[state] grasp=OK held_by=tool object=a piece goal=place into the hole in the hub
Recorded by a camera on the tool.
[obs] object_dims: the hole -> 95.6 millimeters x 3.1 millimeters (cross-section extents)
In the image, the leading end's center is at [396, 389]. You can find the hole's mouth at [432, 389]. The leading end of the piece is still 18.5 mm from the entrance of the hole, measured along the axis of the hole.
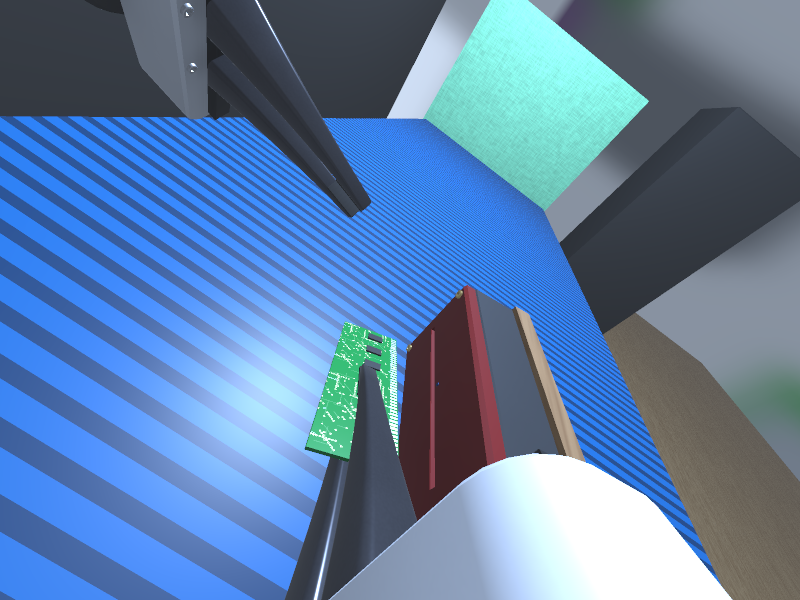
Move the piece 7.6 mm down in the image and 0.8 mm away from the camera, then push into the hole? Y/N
No. That move goes the wrong way. Swing the piece's tail end 5° up in the image and 6° toward the camera, pivoting on its leading end. Roll it 15° clockwise, as seen from its tail end. Move the piece 7.6 mm up in the image and 0.8 mm away from the camera. Then guide it straight in.
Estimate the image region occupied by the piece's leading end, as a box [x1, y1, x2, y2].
[395, 342, 399, 470]
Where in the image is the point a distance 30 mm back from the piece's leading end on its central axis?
[340, 370]
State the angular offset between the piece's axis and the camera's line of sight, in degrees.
75°
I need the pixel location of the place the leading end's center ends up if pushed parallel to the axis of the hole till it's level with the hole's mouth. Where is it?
[427, 403]
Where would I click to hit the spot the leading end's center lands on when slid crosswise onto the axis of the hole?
[402, 375]
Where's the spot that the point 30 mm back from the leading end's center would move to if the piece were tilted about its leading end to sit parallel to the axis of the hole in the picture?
[343, 365]
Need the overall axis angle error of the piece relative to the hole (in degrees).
8°
